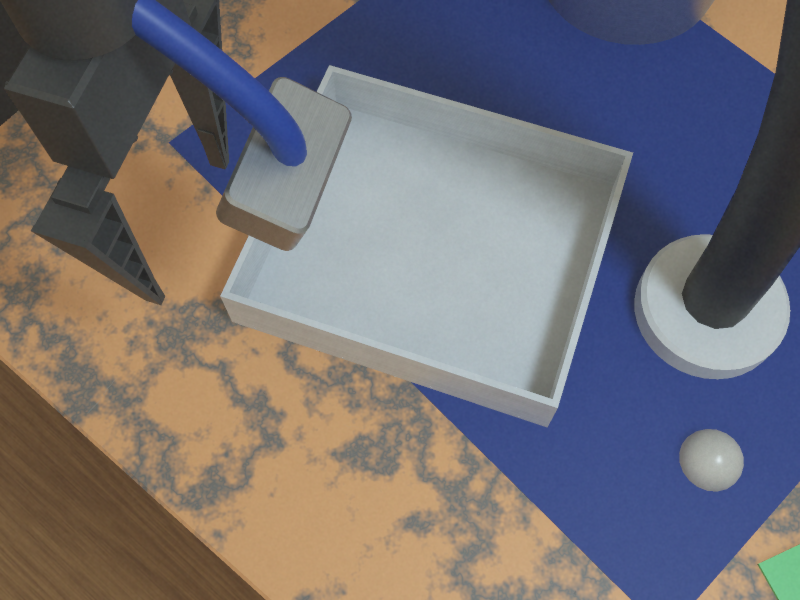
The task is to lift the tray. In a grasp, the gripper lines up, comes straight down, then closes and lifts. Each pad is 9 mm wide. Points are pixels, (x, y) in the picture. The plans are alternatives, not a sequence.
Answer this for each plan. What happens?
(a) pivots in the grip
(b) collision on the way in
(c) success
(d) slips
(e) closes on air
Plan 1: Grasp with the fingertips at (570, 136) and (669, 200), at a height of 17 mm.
d
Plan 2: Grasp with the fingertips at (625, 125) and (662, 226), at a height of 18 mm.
e
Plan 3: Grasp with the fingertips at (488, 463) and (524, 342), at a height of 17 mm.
c
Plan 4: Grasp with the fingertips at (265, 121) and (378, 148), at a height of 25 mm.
c
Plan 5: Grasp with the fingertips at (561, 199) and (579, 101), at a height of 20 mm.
c
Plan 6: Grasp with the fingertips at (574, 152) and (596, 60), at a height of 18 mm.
b
